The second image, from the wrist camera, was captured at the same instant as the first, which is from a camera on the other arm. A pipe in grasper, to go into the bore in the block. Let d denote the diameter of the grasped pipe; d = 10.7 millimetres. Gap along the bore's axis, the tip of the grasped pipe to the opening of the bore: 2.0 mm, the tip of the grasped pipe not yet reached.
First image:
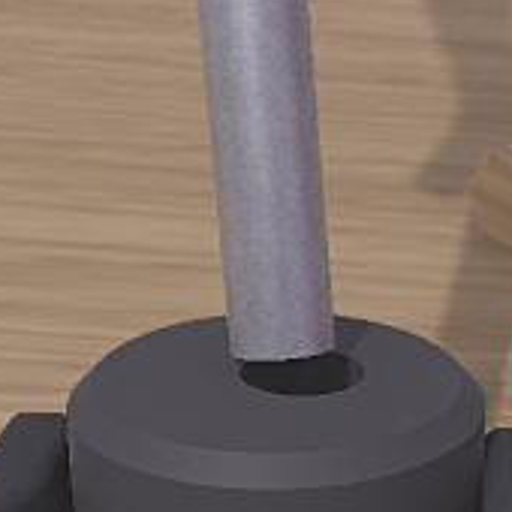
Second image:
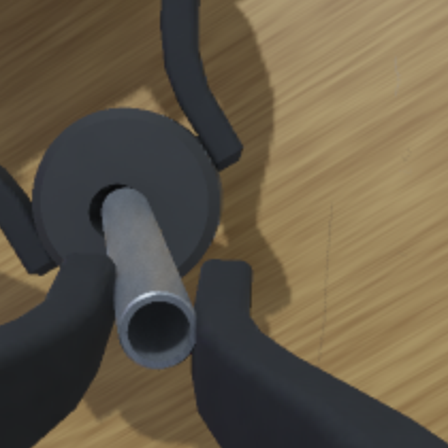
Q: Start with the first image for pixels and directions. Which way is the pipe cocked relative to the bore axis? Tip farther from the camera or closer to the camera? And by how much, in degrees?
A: closer, 10°

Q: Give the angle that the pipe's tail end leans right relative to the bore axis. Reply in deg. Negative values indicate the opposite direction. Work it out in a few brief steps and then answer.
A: Tip at [283, 349]
30 mm back along its center line: [256, 45]
If it were straight, that would be at [280, 49]
The difference has a component of 24.5 px left
At about 10.54 px/mm, that's 24.5 / 10.54 = 2.3 mm
Its tail end leans asin(2.3 / 30) = 4° that way, so its tip points right
So: -4

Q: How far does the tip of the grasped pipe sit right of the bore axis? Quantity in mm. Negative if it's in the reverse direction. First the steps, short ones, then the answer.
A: Tip at [283, 349], bore at [302, 371]
Gap along the axis ≈ 2.0 mm
Pushed straight in, it lands at [283, 367]
Its miss has a component of 18.5 px left
Scale that way ≈ 9.87 px/mm
Offset = 18.5 / 9.87 = 1.9 mm
So: -1.9
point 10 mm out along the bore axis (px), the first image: [301, 277]
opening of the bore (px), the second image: [117, 212]
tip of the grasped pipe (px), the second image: [126, 212]
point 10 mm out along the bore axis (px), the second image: [110, 215]
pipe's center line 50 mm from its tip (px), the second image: [138, 256]
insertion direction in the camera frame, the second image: [0.05, -0.12, 0.99]
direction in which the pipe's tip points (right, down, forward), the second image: [-0.12, -0.22, 0.97]
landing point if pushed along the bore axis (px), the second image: [127, 211]
